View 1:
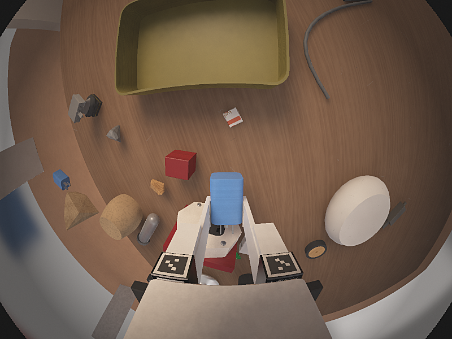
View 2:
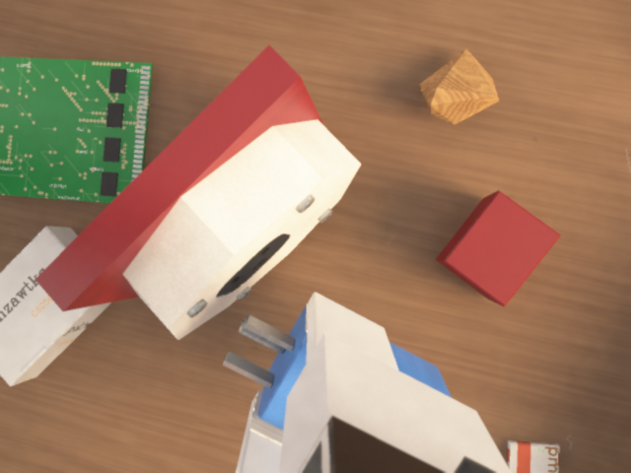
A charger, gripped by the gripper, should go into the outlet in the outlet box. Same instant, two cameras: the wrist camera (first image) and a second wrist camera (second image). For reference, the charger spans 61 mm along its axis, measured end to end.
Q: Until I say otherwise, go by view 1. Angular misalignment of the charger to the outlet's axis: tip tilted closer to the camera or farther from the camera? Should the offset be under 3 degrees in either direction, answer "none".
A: closer
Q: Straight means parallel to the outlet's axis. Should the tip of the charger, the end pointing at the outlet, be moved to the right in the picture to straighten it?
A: No
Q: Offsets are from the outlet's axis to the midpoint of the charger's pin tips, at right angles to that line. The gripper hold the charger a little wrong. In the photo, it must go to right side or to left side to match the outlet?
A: Left side
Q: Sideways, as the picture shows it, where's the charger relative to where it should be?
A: Too far right
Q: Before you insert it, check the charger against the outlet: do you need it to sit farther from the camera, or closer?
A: Farther
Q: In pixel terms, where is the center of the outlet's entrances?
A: (213, 225)
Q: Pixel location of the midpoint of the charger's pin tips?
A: (226, 230)
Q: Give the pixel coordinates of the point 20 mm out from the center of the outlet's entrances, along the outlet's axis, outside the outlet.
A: (217, 213)
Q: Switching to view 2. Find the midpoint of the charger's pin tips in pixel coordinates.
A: (238, 332)
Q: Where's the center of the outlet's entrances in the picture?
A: (254, 265)
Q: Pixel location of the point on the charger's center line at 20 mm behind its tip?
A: (299, 363)
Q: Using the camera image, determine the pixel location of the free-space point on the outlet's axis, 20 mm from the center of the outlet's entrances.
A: (298, 311)
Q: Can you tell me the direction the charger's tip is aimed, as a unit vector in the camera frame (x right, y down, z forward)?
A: [-0.88, -0.47, -0.09]
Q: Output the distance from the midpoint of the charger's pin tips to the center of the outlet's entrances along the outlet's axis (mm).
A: 12.7 mm
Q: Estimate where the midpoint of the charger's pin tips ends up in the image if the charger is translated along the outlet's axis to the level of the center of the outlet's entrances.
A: (209, 299)
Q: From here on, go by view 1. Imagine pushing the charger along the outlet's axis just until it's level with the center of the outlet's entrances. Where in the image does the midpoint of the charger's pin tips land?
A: (223, 237)
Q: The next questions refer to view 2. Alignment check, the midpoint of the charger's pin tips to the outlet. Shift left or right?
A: right
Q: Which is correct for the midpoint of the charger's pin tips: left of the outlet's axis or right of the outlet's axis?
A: left
